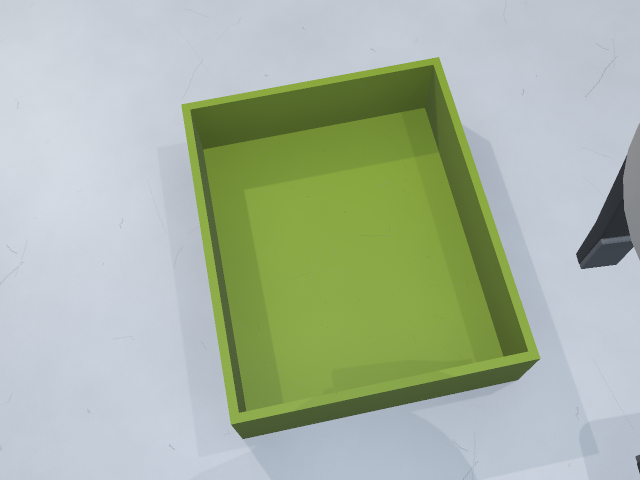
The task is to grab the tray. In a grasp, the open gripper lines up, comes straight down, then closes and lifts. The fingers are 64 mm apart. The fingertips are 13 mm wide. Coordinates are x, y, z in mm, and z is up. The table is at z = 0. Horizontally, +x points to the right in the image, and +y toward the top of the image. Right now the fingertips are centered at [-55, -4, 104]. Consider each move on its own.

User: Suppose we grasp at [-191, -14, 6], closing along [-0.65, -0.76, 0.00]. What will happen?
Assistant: It's held firmly, and lifts cleanly.

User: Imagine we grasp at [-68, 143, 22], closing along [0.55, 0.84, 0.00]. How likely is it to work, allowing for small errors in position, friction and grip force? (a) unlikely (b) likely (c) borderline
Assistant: a

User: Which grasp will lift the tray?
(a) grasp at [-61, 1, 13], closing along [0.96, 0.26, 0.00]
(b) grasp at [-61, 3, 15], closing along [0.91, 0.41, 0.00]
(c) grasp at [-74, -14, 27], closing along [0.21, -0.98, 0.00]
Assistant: (c)

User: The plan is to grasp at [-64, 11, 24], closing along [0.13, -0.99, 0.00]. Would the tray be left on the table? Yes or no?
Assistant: Yes
